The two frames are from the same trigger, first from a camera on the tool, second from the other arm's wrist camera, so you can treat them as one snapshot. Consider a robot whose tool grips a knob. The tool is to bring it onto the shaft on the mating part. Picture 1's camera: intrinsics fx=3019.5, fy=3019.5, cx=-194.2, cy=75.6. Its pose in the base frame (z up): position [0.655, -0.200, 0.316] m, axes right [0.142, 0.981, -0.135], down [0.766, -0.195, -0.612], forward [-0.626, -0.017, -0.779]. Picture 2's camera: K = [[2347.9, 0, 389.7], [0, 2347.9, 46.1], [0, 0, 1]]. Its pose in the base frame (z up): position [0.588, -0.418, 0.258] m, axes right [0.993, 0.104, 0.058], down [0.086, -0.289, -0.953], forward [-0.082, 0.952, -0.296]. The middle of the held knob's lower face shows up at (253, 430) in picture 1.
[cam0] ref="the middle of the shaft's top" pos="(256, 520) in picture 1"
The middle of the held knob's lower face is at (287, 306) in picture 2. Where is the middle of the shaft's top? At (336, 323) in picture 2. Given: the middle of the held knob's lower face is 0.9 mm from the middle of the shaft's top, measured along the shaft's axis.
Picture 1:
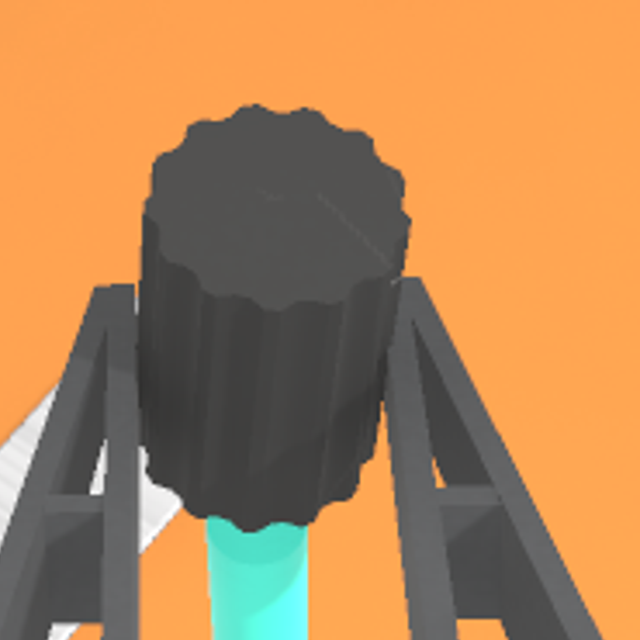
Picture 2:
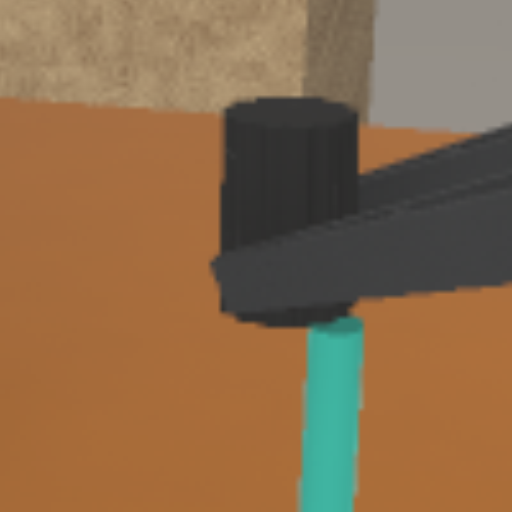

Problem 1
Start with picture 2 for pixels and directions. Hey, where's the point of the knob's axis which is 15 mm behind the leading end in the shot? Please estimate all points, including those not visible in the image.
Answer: (289, 175)

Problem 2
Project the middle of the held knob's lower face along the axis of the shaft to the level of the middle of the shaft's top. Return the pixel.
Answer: (287, 314)

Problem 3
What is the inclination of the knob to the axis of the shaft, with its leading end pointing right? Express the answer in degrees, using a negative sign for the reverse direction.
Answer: 2

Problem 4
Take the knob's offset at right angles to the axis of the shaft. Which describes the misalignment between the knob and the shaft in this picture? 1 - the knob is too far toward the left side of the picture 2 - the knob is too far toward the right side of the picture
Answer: 1

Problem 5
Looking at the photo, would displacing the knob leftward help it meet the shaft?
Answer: No

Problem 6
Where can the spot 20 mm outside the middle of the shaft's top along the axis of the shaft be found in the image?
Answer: (346, 153)

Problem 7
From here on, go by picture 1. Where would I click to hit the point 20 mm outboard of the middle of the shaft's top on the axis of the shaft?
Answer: (249, 342)

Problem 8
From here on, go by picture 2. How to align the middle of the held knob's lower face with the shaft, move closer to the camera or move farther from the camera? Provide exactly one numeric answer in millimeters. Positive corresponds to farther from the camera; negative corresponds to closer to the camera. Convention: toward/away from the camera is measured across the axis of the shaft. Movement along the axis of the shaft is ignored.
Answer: -1.9

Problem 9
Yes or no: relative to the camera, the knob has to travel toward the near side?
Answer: Yes

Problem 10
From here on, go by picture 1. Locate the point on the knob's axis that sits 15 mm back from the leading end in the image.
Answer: (268, 282)

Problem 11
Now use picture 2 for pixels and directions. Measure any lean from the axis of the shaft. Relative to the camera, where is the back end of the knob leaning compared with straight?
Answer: Away from the camera

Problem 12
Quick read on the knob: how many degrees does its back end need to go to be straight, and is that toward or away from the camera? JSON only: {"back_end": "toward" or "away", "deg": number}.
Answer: {"back_end": "toward", "deg": 6}

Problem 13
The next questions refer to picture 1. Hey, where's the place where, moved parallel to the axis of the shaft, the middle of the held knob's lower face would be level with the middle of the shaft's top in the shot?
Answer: (253, 437)

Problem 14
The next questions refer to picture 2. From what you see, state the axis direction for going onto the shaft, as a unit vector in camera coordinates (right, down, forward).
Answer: [-0.06, 0.95, 0.30]

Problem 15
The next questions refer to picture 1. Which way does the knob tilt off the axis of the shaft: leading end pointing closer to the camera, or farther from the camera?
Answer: closer
